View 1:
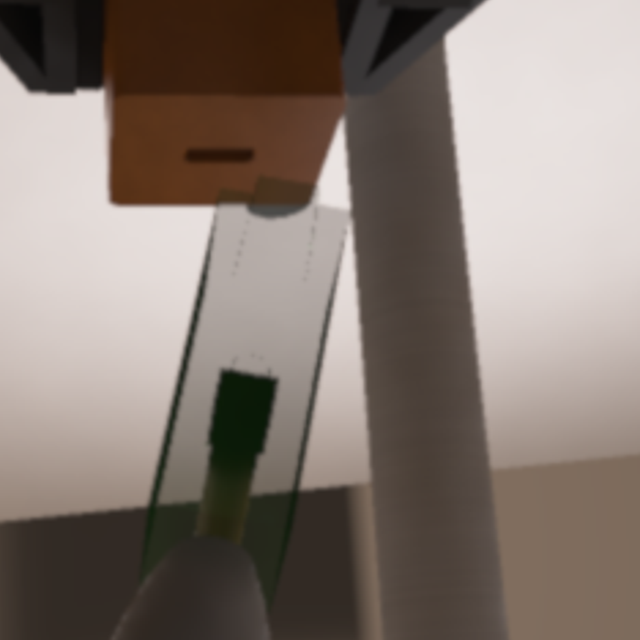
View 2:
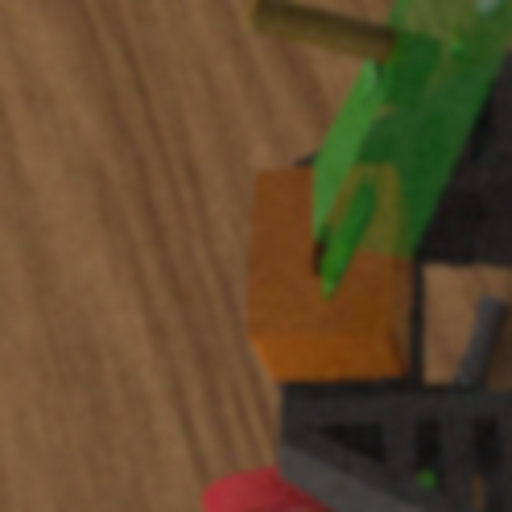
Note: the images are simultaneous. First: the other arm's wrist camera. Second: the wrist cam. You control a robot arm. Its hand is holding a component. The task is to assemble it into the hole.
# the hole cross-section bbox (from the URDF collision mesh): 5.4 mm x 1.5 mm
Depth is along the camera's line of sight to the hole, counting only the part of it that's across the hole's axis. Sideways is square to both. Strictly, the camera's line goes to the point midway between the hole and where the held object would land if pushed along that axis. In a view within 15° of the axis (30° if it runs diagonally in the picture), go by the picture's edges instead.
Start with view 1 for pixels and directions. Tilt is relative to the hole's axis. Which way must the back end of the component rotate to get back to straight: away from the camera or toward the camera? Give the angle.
Away from the camera, 29°
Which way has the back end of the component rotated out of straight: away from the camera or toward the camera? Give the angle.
Toward the camera, 29°
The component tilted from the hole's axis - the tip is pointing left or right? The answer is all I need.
Right
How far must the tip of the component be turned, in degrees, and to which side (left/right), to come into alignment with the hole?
9 degrees, left
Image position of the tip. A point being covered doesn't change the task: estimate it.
(288, 185)
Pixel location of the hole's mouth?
(219, 155)
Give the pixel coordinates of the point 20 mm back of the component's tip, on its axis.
(256, 341)
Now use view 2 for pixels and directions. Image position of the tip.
(327, 280)
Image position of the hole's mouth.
(322, 248)
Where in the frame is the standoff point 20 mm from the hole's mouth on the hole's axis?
(277, 137)
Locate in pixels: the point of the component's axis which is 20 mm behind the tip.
(403, 123)
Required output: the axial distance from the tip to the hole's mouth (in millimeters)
3.5 mm
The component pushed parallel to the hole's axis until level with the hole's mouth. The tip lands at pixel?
(334, 297)
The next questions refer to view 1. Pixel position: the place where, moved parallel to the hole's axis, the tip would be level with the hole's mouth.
(285, 145)
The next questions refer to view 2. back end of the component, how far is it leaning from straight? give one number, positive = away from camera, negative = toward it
+5°
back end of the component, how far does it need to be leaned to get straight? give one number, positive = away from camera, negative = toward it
-5°
